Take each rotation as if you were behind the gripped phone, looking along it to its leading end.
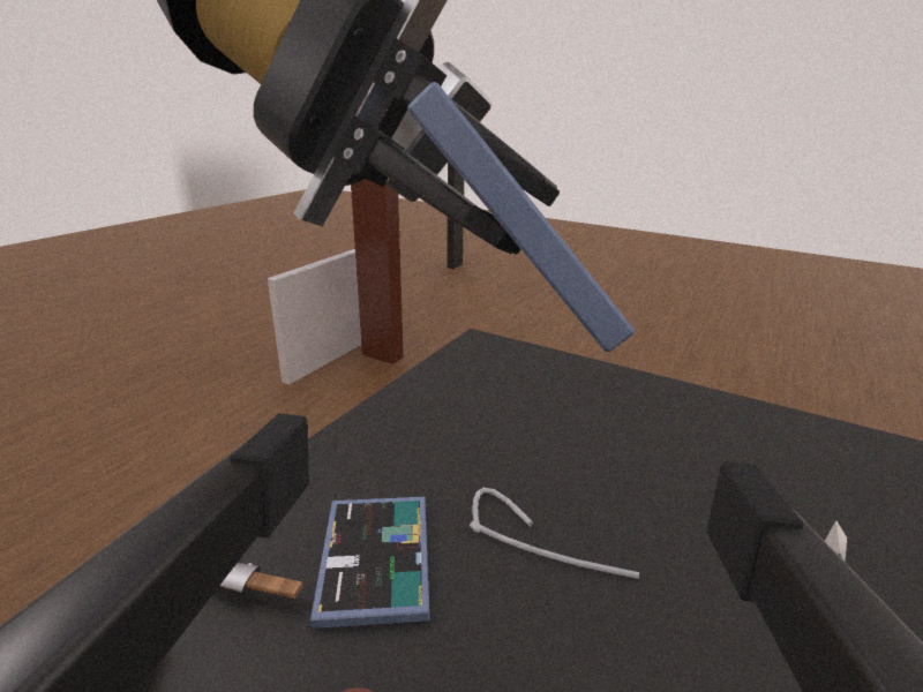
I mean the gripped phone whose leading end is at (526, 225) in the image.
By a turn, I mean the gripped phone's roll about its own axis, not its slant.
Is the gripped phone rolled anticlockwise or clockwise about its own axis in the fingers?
anticlockwise
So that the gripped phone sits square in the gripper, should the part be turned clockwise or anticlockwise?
clockwise
